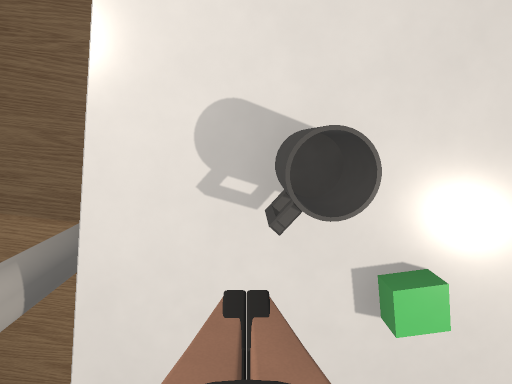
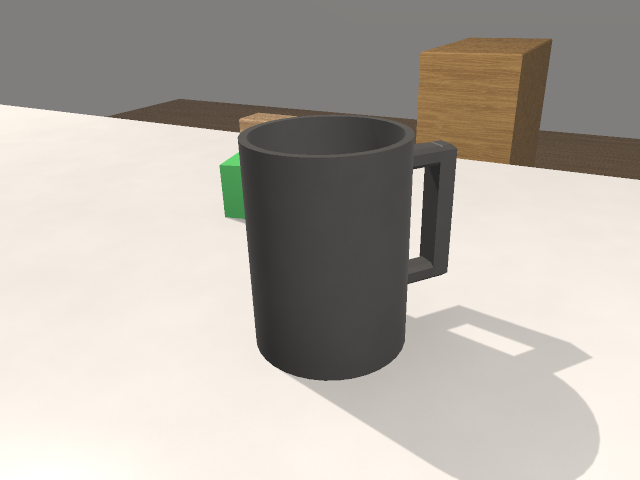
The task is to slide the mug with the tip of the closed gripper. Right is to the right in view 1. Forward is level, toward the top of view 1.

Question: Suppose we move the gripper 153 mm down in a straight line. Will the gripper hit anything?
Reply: No
